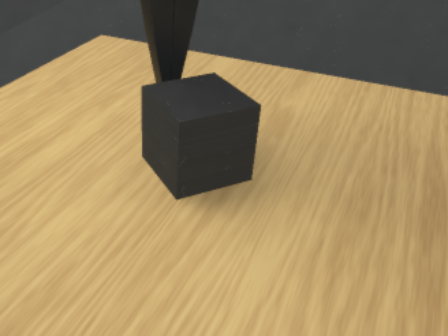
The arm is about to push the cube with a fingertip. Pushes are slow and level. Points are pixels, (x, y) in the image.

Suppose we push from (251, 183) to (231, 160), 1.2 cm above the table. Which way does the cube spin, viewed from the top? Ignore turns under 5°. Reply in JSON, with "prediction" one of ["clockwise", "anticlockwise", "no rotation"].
{"prediction": "anticlockwise"}
